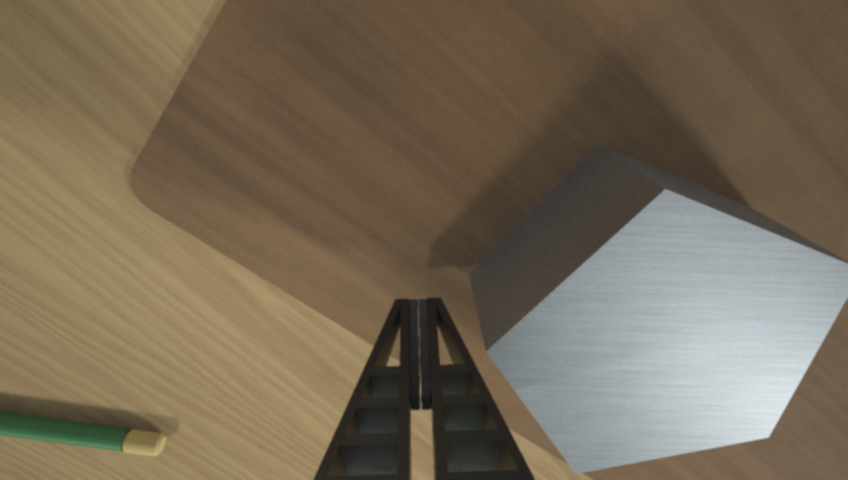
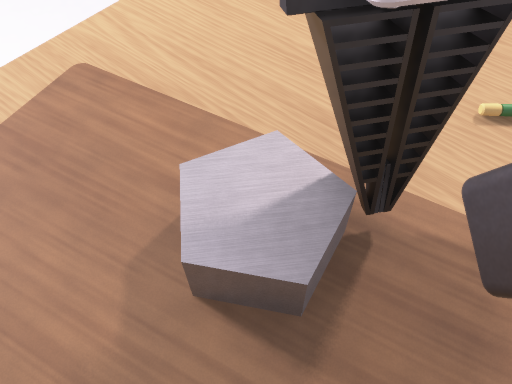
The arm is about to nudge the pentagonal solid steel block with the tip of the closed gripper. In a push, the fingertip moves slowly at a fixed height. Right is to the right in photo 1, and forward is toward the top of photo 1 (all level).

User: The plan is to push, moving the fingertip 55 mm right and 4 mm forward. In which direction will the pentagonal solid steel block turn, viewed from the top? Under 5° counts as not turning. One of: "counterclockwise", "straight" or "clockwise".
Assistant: clockwise

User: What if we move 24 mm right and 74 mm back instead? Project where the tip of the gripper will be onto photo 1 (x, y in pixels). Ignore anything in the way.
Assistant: [485, 474]
